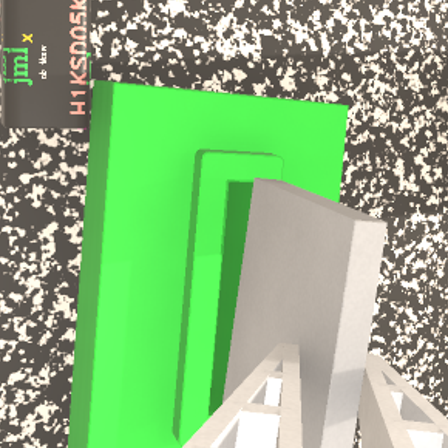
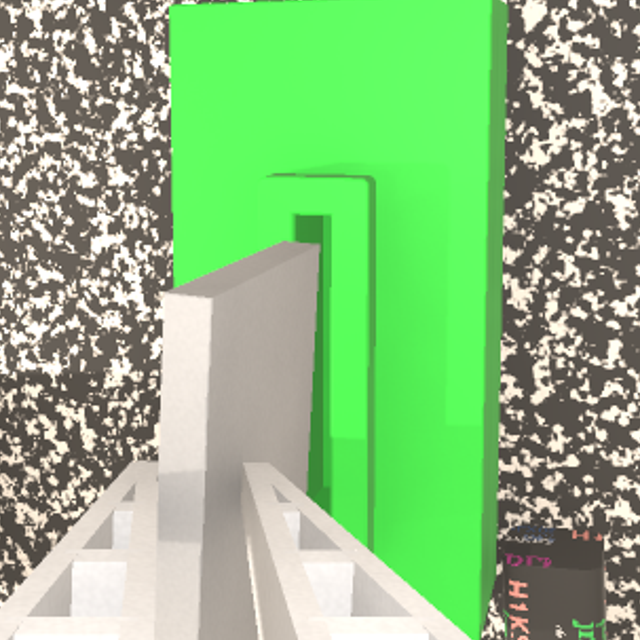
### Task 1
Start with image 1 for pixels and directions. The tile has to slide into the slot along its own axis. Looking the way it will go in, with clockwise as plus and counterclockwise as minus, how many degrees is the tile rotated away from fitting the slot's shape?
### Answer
+3°
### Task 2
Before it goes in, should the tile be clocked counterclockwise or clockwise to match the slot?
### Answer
counterclockwise
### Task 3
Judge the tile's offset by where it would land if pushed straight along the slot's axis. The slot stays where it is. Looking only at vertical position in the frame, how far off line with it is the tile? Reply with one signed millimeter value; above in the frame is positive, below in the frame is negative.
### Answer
+3 mm
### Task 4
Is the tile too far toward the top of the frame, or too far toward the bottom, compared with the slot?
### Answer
Too far toward the top
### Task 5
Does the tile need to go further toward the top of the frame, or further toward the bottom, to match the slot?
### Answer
Further toward the bottom
